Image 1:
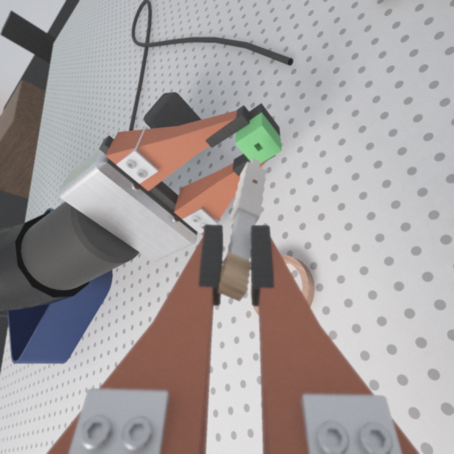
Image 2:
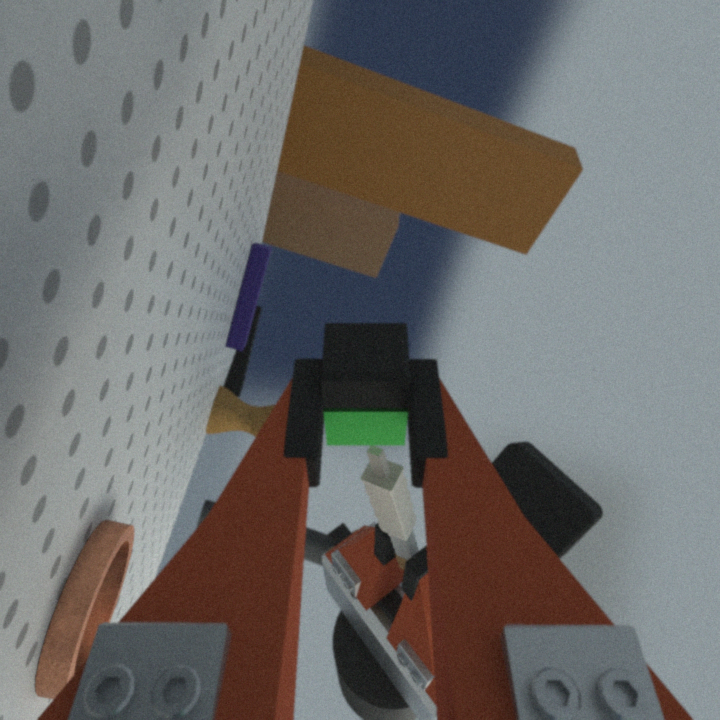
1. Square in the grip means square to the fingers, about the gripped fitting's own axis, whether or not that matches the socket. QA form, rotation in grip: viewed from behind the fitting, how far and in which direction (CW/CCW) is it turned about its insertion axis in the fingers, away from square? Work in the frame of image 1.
25° CW
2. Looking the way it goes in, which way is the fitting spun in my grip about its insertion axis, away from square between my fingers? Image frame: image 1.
Clockwise
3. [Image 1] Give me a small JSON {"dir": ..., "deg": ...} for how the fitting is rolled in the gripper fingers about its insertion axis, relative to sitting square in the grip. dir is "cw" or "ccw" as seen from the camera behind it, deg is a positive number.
{"dir": "cw", "deg": 25}
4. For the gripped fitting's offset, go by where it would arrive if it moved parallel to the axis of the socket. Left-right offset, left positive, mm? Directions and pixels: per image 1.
1.5 mm
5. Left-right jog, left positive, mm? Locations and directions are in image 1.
-1.5 mm
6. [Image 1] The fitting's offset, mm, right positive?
-1.5 mm
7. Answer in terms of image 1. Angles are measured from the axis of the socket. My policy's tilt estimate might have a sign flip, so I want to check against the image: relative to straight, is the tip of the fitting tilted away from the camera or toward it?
The tip is tilted away from the camera.
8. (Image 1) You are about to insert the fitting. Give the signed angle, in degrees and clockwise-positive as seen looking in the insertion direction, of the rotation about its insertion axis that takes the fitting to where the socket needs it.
+28°
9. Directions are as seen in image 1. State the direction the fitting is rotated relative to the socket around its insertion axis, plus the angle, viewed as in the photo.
counterclockwise, 28°
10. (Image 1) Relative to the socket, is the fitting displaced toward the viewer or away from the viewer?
Toward the viewer
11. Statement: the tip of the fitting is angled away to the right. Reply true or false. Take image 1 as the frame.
true
